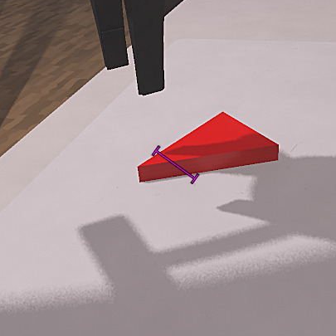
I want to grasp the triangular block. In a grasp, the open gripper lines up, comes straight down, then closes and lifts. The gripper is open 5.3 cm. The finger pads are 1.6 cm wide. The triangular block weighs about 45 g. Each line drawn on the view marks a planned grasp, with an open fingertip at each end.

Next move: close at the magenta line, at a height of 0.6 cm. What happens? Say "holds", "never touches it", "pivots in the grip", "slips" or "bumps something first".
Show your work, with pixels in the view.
Open fingertips: (155, 150) and (194, 178)
Way in: clear.
The fingers overlap it by 0.8 cm from their tips.
Width at the pads: 2.7 cm
Once gripped, the pads press on it about 20° from head-on.
Weight: about 45 g
Center of mass: (214, 146), 3.7 cm horizontally from the middle of where it's gripped
The pads can hold that.
Answer: holds
